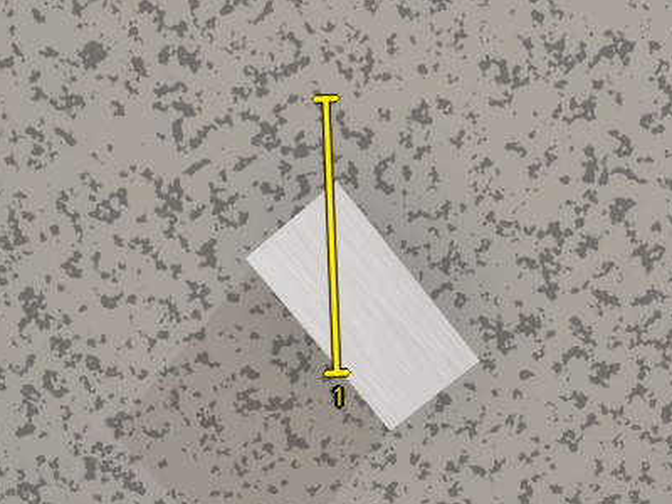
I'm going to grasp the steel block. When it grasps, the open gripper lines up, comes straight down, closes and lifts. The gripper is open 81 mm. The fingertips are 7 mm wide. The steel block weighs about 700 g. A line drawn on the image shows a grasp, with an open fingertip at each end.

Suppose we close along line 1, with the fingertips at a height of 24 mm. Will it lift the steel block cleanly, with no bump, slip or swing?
No
